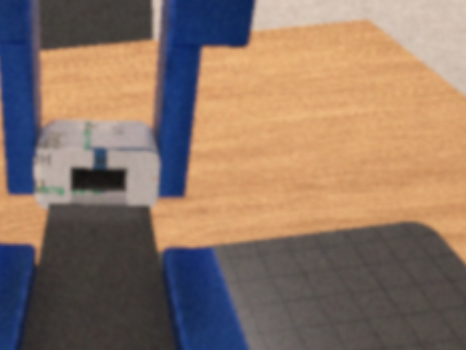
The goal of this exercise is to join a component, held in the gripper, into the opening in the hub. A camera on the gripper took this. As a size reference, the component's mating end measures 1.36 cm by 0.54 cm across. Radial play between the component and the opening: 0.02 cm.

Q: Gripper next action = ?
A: It's lined up and straight, so slide it straight in.
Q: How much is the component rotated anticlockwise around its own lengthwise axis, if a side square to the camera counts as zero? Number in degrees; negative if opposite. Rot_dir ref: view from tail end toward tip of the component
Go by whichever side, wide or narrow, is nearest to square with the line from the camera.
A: -0.9
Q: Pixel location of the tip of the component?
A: [98, 203]
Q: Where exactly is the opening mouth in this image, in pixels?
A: [98, 179]
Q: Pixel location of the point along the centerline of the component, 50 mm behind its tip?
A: [97, 331]
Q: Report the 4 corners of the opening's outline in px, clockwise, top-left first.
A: [73, 169], [124, 170], [123, 189], [73, 188]
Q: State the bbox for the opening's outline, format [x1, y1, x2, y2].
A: [73, 169, 124, 189]
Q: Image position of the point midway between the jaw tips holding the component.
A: [98, 297]
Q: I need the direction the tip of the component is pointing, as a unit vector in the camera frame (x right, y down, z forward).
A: [0.02, -0.40, 0.92]
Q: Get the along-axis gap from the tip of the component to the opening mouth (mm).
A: 15.0 mm
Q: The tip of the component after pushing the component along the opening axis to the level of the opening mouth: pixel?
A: [98, 179]
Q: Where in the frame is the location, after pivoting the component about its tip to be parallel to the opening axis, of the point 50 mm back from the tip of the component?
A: [98, 332]
